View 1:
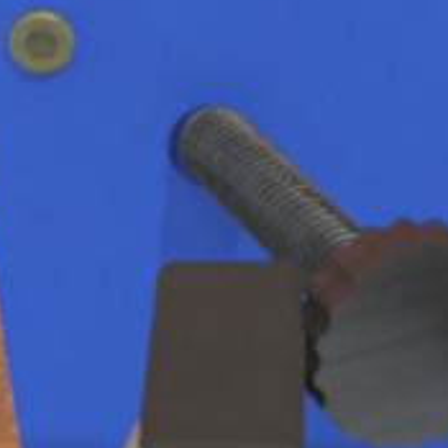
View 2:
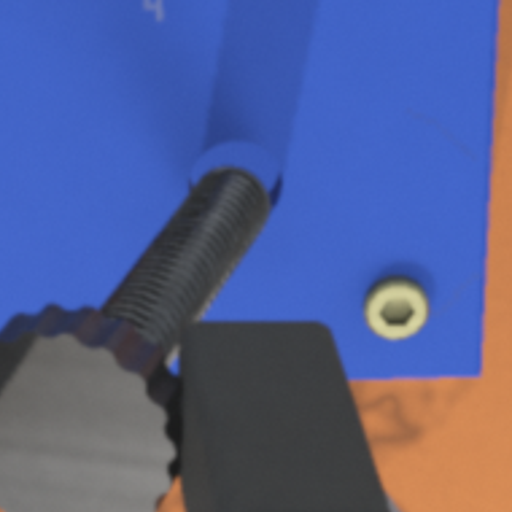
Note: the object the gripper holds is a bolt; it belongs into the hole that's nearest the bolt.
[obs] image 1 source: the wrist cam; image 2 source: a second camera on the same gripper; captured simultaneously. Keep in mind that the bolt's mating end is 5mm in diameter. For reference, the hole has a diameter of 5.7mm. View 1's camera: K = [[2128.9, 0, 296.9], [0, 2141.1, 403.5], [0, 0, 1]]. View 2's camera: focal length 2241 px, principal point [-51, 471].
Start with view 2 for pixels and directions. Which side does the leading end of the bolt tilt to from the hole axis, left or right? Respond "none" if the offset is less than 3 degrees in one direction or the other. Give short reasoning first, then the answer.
Leading end at [233, 202]
30 mm back along its center line: [63, 434]
If it were straight, that would be at [249, 448]
The difference has a component of 185.4 px left
At about 20.34 px/mm, that's 185.4 / 20.34 = 9.1 mm
Its tail end leans asin(9.1 / 30) = 18° that way, so its leading end points right
Answer: Right
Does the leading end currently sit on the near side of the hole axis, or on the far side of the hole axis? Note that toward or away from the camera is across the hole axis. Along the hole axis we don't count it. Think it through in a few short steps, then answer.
View 2: leading end at [233, 202], hole at [235, 184]
View 1: leading end at [213, 140], hole at [211, 146]
Let g be the gap along the axis, d the offset away from view 2's camera, and s the offset to the right in view 2
s ≈ -0.2 mm
In view 2 it looks 1.0 mm out along the axis: 0.39 g + 0.92 d = 1.0
In view 1 it looks -0.4 mm out along the axis: 0.39 g - 0.92 d + 0.03 s = -0.4
Solving: g = 0.8 mm, d = 0.8 mm
Answer: Far side
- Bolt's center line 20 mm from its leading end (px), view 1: [339, 265]
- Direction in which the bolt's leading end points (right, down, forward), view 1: [-0.38, -0.45, 0.81]
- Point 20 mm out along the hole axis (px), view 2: [246, 334]
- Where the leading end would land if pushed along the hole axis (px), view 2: [232, 196]
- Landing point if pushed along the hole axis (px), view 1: [213, 135]
